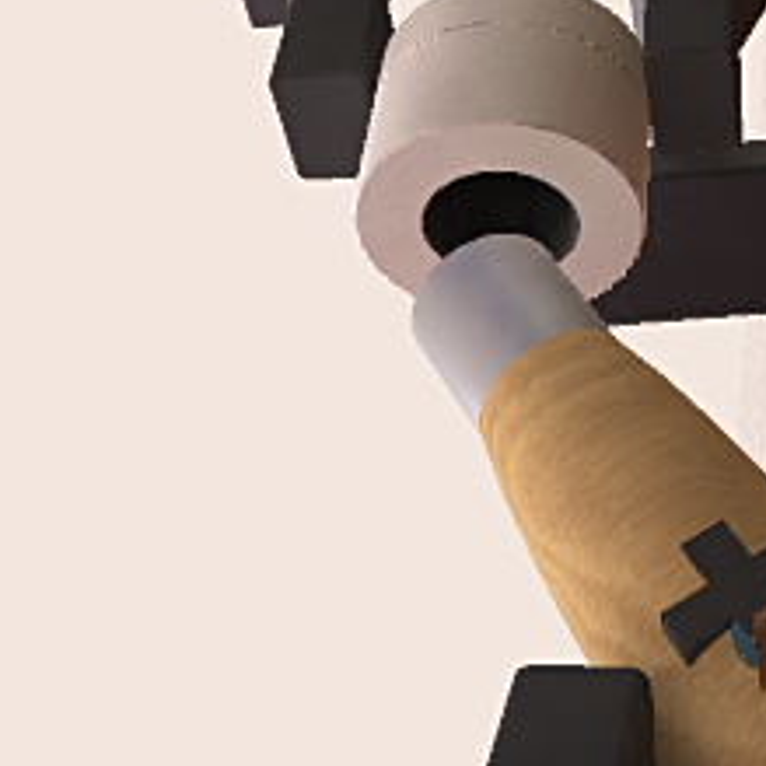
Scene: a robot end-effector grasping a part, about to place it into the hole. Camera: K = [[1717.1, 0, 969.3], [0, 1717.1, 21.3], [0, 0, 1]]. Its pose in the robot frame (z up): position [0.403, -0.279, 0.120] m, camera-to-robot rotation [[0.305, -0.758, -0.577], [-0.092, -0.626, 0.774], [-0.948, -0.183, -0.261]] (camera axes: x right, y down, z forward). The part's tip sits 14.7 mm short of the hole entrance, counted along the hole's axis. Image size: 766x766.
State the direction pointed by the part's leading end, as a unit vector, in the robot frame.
[-0.15, 0.84, 0.52]
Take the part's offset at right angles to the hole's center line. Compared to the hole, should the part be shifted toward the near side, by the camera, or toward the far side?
Toward the far side, 6 mm.
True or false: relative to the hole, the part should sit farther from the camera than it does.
True
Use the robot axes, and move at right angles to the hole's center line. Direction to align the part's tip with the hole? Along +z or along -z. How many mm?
-z, 2 mm
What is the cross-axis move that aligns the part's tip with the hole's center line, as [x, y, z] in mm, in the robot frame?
[-5.6, 0.0, -1.6]
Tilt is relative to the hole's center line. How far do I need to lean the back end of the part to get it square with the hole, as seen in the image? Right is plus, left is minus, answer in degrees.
-30°
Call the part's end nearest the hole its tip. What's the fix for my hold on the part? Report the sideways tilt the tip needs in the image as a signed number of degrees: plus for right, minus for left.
30°
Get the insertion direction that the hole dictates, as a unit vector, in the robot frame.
[0.00, 1.00, 0.03]
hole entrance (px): (501, 226)
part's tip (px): (480, 292)
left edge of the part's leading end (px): (411, 311)
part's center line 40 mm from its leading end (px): (691, 580)
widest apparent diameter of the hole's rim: 147 px
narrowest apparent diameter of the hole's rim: 99 px
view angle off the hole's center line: 46°
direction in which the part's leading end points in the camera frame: [-0.62, -0.51, 0.60]
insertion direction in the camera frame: [-0.12, -0.63, 0.77]
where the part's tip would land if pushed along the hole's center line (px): (494, 186)
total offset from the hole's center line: 6 mm
